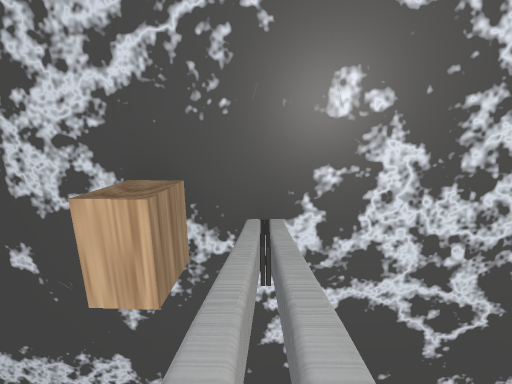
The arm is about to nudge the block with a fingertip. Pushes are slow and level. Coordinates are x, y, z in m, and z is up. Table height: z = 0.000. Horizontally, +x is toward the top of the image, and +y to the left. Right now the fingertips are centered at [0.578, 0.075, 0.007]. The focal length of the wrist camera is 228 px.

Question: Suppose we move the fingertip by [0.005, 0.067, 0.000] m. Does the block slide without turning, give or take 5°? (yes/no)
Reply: yes
